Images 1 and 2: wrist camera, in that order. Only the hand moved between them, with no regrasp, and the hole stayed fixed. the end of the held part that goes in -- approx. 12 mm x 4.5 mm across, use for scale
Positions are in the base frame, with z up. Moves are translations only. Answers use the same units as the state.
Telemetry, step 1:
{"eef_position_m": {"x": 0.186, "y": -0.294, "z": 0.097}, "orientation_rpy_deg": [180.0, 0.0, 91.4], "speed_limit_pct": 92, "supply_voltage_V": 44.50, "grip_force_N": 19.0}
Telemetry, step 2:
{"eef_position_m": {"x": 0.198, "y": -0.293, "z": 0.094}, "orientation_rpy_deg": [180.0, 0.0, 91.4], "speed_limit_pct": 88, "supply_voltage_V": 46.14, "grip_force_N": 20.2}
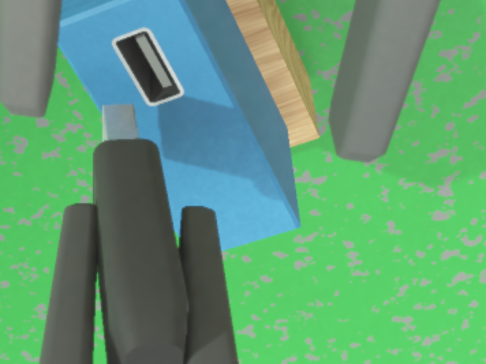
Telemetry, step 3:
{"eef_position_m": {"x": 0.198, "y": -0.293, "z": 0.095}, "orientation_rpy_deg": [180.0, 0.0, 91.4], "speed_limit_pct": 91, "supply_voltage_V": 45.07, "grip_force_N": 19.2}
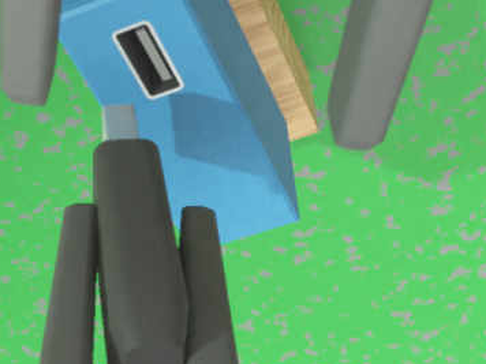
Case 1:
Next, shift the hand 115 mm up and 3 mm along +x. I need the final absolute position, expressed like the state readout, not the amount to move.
{"x": 0.201, "y": -0.293, "z": 0.210}

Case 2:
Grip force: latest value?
19.2 N
